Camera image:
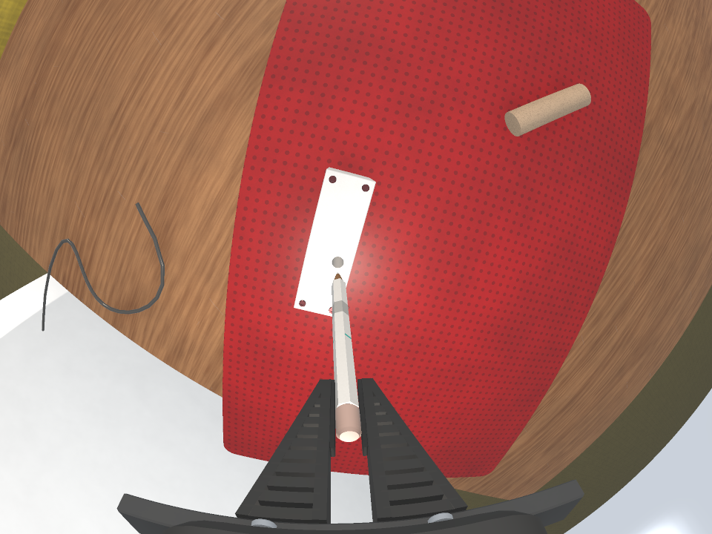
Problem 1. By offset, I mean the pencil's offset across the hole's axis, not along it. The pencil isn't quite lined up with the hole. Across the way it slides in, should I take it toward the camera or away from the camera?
away
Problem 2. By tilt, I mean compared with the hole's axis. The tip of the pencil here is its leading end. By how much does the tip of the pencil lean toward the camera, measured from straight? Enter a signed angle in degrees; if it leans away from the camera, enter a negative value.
6°
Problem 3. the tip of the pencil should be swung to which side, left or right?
right
